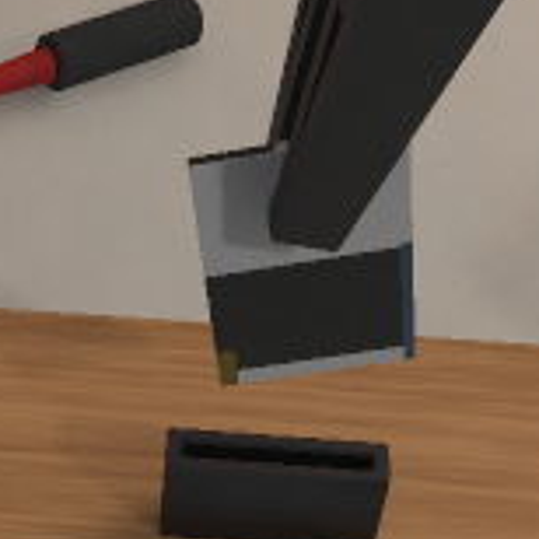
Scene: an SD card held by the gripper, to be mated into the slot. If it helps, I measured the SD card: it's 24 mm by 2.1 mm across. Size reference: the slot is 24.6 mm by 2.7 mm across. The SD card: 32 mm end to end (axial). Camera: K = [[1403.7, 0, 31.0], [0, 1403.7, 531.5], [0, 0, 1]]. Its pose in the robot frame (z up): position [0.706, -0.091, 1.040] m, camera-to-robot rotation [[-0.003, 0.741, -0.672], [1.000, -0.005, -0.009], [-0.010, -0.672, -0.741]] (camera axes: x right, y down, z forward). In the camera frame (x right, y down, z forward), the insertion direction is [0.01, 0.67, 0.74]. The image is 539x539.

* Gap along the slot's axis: 13.0 mm
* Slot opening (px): (276,454)
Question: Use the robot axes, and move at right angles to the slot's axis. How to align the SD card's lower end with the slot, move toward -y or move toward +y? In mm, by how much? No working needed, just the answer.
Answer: 3.6 mm -y
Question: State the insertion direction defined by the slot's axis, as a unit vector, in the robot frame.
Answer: [0.00, 0.00, -1.00]
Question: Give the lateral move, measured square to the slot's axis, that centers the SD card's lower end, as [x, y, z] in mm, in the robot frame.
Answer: [2.1, -3.6, 0.0]
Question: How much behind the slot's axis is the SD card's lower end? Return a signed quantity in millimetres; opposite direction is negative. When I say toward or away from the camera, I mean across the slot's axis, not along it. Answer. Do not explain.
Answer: 2.9
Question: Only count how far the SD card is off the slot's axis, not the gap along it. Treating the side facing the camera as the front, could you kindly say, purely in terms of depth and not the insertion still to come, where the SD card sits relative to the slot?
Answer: Behind it
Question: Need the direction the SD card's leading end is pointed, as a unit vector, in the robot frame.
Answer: [0.04, 0.20, -0.98]
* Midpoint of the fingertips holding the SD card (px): (297,209)
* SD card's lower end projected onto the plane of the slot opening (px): (302,443)
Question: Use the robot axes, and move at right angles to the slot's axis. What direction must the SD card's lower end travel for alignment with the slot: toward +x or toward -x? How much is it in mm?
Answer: 2.1 mm +x
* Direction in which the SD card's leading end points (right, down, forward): [0.21, 0.69, 0.69]
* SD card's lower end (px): (315,368)
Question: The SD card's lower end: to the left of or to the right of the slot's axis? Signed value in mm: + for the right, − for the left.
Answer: 3.0
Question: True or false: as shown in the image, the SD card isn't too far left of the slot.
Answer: True
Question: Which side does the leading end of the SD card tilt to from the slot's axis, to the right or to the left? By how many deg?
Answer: 12° right
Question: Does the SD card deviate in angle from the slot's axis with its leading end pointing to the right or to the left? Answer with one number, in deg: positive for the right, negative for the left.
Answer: 12
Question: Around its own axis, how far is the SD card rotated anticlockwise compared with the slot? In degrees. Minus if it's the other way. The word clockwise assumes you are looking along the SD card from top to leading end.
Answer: 6
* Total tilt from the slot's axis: 12°
